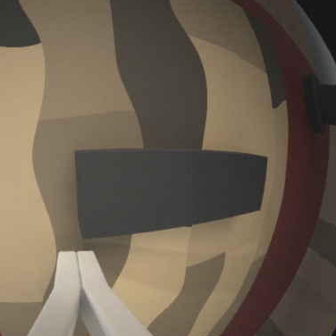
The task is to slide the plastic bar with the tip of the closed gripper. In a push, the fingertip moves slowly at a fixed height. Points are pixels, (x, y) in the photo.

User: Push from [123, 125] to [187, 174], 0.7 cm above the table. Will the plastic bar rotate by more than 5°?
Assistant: Yes
